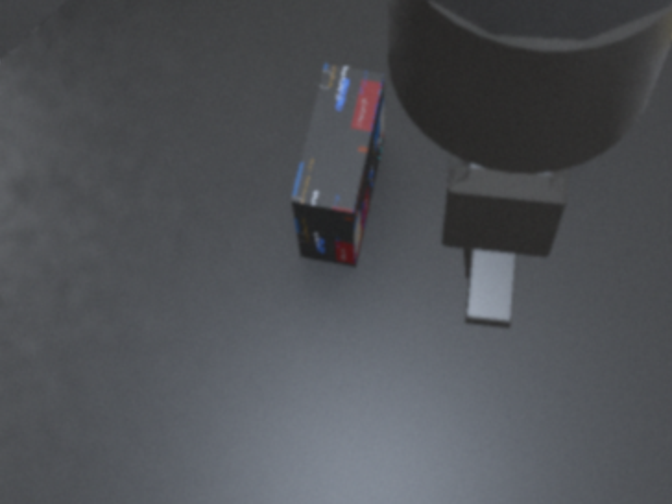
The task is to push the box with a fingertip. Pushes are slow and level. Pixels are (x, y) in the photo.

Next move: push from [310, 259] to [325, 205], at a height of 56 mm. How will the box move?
It slides along with almost no turn.
